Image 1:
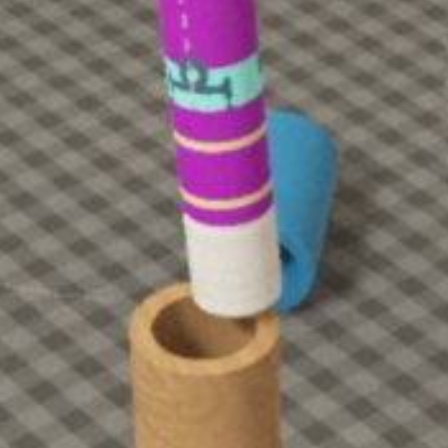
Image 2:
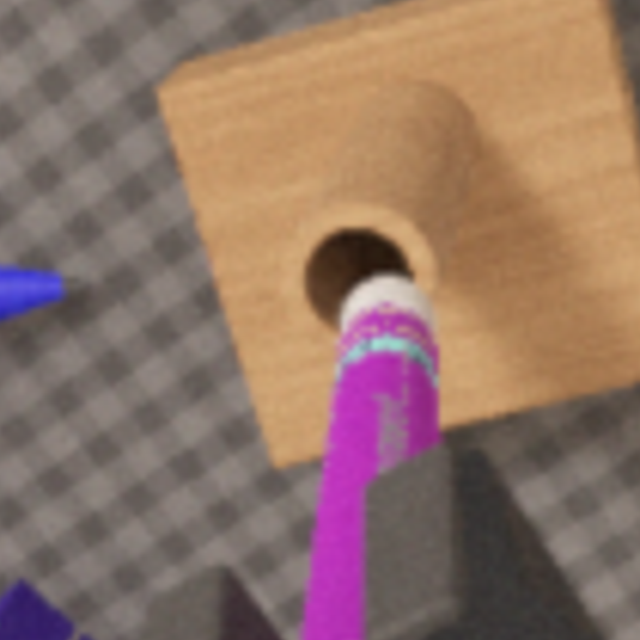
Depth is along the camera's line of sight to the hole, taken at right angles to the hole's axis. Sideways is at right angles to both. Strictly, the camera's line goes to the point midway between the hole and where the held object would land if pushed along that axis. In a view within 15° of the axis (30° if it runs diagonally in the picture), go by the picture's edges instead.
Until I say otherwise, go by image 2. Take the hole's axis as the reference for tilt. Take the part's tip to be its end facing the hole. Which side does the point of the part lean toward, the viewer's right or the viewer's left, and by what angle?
The viewer's left, 4°

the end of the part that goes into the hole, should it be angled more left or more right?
right

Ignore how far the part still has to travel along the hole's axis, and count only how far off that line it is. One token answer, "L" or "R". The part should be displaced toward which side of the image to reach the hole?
L

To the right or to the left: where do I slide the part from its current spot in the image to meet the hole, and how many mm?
To the left, 4.3 mm

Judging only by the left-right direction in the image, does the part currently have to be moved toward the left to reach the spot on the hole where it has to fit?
Yes

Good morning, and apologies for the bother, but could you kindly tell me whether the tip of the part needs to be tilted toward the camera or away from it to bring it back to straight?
Toward

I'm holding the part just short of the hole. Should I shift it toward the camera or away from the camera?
I should shift it toward the camera.

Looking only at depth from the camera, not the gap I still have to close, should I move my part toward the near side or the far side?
Toward the near side.
